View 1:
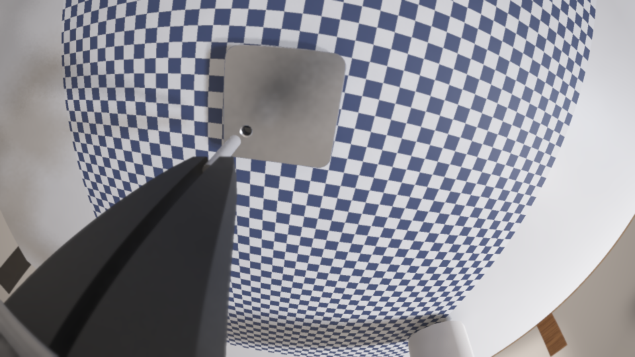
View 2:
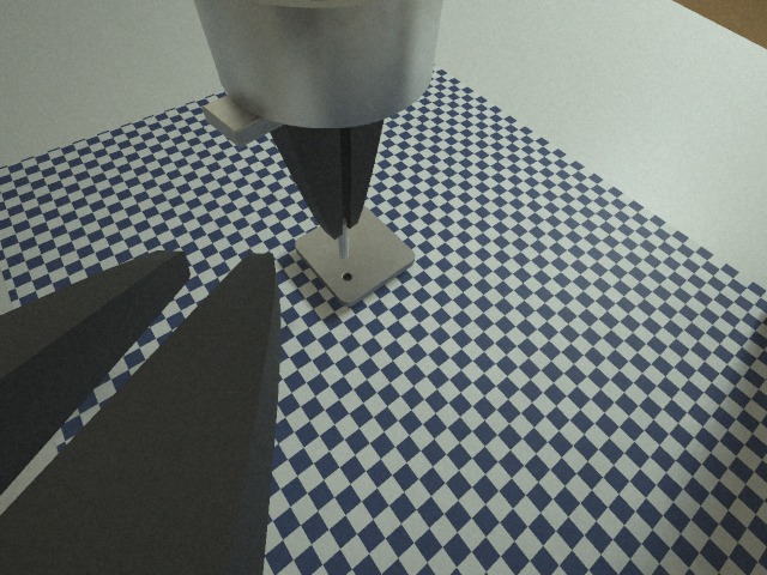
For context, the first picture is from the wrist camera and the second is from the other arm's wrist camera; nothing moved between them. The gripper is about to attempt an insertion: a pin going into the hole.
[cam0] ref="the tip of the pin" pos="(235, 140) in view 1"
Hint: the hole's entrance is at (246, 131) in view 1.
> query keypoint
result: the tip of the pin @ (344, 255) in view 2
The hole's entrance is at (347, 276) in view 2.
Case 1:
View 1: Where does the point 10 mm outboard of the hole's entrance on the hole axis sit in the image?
(240, 137)
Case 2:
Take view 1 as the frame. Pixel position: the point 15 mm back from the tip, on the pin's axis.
(223, 154)
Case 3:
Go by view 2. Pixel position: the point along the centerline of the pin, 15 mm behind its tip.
(342, 239)
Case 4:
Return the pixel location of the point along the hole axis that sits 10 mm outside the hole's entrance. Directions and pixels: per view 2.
(346, 267)
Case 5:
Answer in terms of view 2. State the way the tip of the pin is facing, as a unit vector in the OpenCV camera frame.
[-0.04, 0.53, 0.85]
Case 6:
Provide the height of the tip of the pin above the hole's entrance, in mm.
20.2 mm
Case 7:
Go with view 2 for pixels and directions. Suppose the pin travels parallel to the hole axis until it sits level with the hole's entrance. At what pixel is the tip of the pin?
(345, 273)
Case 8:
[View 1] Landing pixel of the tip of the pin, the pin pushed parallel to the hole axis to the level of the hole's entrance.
(247, 127)
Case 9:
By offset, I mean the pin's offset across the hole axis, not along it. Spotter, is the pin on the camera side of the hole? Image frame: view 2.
No
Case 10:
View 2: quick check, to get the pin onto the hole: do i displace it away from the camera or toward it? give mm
toward the camera, 2.2 mm
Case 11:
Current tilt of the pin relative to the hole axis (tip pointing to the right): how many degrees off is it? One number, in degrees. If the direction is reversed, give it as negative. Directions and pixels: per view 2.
0
